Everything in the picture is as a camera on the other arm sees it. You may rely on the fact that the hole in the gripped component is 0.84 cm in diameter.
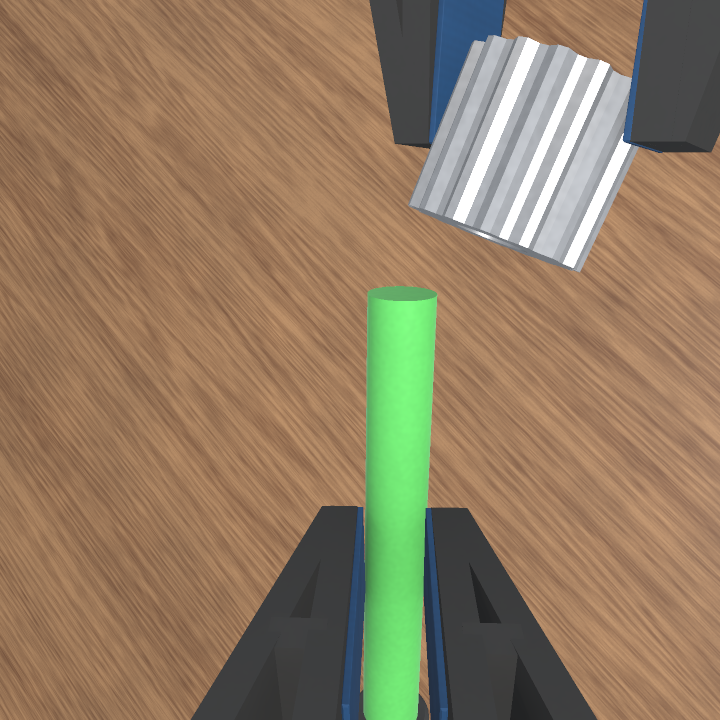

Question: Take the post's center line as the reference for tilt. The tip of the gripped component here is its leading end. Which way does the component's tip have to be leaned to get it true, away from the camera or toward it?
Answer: Away

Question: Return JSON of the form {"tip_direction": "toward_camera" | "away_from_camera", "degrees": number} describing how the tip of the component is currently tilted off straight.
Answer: {"tip_direction": "toward_camera", "degrees": 8}

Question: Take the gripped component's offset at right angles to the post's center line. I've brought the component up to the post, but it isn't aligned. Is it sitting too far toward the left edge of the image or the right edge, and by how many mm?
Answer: The right edge, 9.8 mm

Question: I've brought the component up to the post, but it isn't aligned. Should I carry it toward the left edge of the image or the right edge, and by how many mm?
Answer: The left edge, 9.8 mm

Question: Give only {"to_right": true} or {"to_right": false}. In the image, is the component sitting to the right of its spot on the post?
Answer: {"to_right": true}

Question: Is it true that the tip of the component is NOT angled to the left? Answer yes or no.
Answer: no
